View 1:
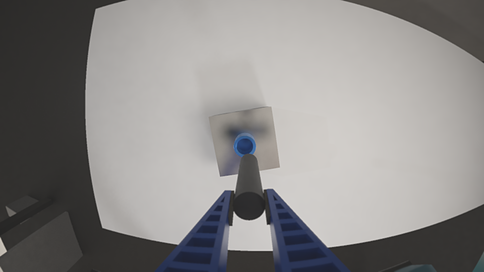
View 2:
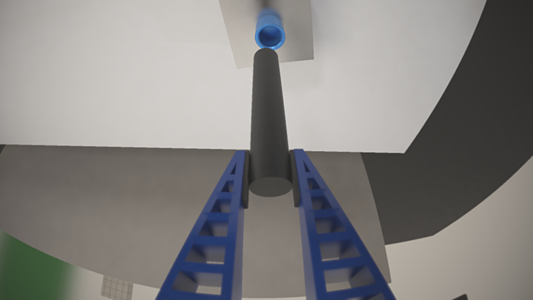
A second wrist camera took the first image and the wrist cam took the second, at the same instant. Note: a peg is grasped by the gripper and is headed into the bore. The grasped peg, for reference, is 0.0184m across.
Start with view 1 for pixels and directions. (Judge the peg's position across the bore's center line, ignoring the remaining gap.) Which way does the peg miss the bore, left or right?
right

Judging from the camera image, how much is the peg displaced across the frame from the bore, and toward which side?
5 mm toward the right

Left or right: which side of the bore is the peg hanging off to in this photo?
right

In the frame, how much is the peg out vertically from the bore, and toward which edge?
5 mm, toward the bottom edge

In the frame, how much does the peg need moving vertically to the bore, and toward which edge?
5 mm, toward the top edge

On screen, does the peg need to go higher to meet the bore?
Yes

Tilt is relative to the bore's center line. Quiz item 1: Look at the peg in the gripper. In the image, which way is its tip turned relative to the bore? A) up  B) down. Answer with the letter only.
B

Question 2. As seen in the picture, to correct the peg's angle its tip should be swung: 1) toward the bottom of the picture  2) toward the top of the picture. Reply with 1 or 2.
2

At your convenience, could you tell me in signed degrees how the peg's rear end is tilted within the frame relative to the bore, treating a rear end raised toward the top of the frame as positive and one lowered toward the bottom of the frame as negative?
+2°
